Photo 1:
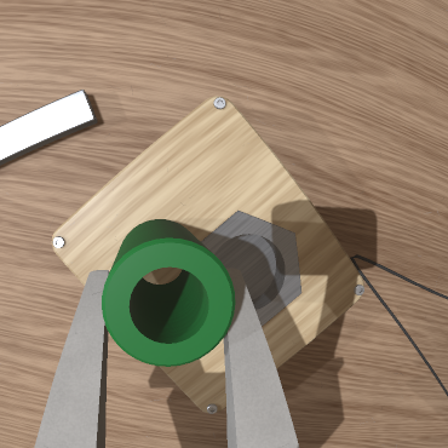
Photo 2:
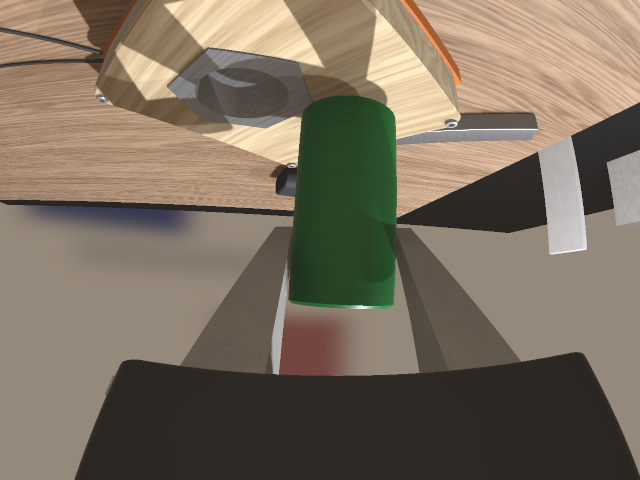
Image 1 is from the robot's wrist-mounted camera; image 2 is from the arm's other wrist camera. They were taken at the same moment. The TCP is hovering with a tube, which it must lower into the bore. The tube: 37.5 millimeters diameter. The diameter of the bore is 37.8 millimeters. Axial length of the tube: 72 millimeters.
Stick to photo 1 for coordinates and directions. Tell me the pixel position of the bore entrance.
x=248, y=273
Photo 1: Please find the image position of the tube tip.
x=159, y=260
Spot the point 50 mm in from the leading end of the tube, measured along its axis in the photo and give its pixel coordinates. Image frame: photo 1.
x=165, y=287
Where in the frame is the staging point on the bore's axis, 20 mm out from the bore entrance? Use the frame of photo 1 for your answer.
x=258, y=282
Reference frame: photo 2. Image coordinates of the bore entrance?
x=241, y=96
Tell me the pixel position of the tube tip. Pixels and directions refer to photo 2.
x=348, y=120
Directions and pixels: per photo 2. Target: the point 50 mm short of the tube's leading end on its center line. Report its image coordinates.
x=343, y=245
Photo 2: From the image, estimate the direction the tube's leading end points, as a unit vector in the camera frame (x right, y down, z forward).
[0.06, -0.99, 0.14]
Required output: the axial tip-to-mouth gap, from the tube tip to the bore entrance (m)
0.0069 m
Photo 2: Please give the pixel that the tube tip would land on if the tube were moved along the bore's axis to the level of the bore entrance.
x=348, y=106
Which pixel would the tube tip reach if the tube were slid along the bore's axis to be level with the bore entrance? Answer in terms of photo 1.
x=159, y=258
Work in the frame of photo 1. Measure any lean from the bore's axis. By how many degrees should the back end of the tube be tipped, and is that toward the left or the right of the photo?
1.7°, toward the left.
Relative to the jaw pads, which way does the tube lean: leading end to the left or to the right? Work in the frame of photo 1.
Left
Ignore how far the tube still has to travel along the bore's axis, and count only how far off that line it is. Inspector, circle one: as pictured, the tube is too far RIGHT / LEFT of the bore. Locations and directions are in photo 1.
Left
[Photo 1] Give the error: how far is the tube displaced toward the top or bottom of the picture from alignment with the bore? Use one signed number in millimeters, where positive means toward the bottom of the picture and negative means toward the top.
-7.0 mm
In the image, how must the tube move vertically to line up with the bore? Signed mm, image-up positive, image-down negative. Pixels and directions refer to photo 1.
-7.0 mm
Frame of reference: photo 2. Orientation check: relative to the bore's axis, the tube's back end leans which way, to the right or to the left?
Left
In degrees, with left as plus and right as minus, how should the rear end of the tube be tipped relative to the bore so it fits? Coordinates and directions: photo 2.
-1.7°
